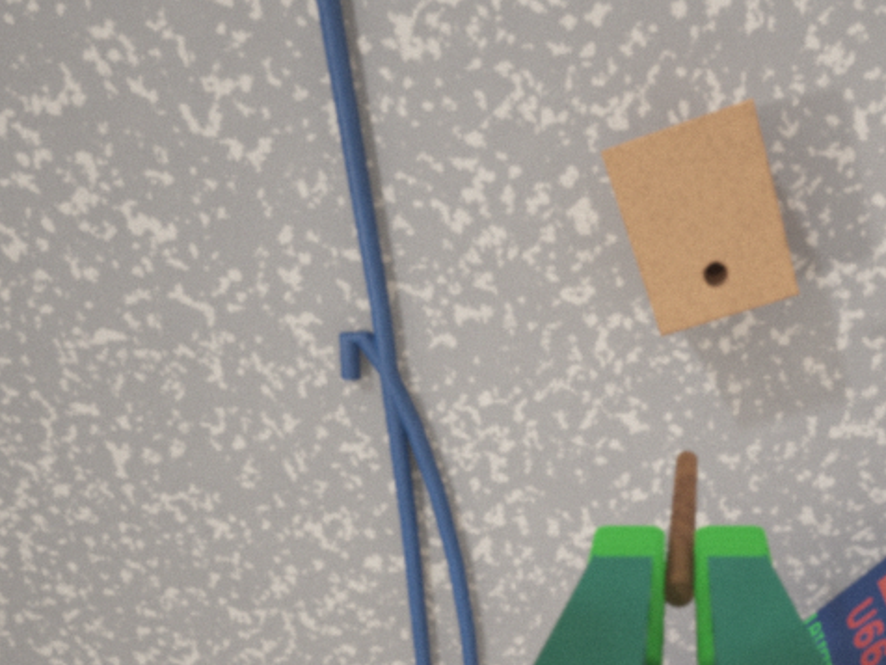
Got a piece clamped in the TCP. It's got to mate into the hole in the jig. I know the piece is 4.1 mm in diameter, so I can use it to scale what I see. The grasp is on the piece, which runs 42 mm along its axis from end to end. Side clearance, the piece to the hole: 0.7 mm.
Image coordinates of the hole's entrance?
[715, 275]

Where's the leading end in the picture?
[687, 460]

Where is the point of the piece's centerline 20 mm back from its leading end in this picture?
[683, 512]

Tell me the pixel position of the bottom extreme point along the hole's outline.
[715, 287]

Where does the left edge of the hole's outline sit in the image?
[703, 275]

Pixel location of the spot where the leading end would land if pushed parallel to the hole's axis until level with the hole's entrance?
[687, 397]

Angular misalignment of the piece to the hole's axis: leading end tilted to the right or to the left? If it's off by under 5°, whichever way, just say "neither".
neither

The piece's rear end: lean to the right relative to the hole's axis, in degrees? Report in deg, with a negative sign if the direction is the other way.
-1.2

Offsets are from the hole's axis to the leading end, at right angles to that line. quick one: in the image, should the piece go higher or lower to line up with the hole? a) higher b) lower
a

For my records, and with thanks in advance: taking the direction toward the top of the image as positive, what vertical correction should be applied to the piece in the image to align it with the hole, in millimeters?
+27.9 mm
